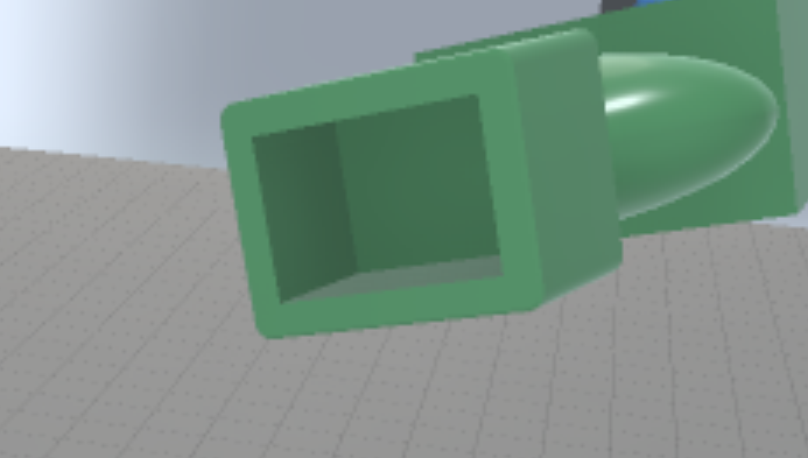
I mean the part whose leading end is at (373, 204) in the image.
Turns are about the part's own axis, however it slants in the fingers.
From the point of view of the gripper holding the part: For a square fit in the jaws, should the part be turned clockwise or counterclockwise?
Counterclockwise
